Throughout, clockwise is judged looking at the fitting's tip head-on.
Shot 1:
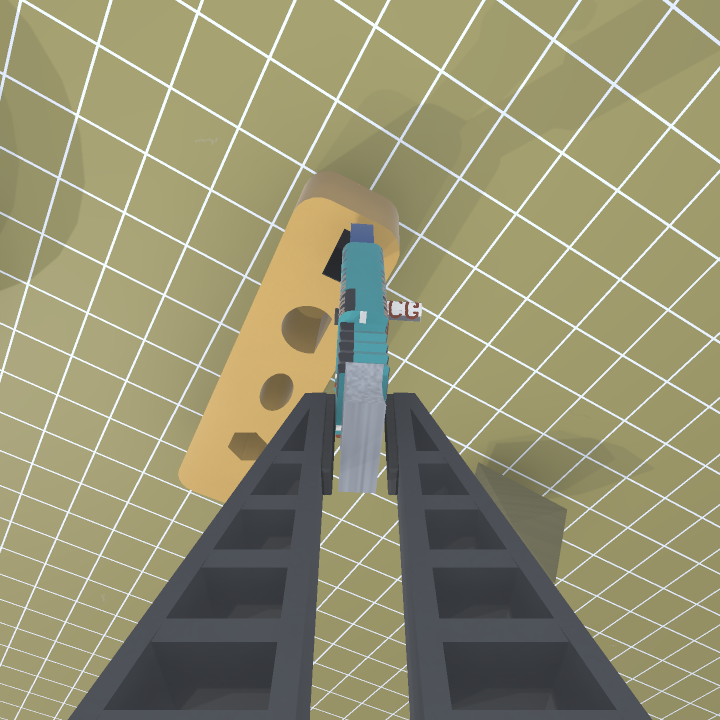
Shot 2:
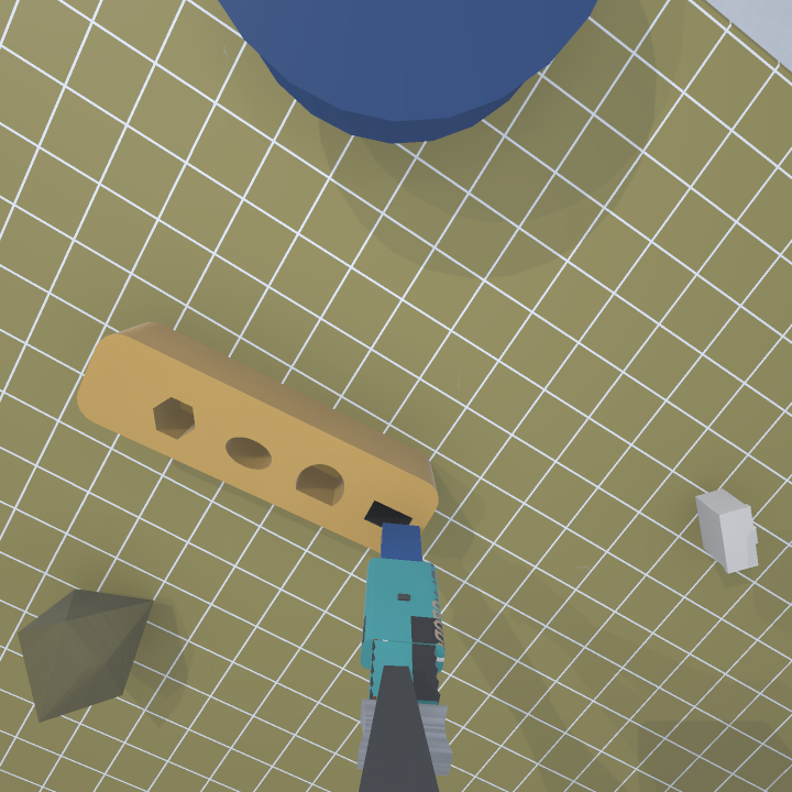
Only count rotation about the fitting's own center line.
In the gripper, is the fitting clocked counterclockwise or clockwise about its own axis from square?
counterclockwise
